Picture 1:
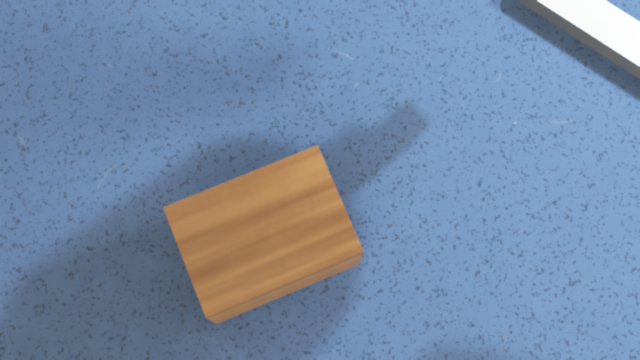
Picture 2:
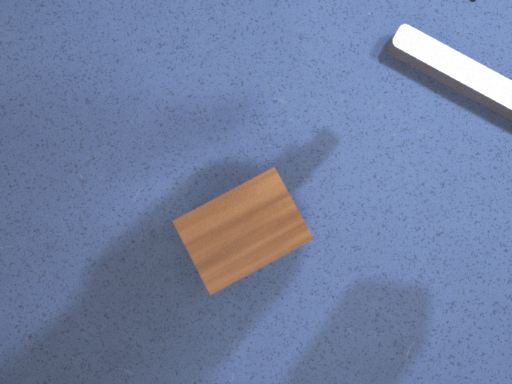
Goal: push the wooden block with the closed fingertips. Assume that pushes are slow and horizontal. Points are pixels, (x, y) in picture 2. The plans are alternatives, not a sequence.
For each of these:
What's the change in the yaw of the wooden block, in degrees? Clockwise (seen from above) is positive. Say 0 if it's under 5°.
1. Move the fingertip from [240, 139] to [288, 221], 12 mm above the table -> 50
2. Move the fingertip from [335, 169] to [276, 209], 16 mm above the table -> 0
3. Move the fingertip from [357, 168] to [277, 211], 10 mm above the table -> 0
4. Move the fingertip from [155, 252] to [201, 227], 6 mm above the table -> 18
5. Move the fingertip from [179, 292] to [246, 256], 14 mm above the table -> -29
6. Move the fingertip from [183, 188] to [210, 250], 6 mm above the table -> -40
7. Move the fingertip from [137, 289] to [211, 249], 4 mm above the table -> 0
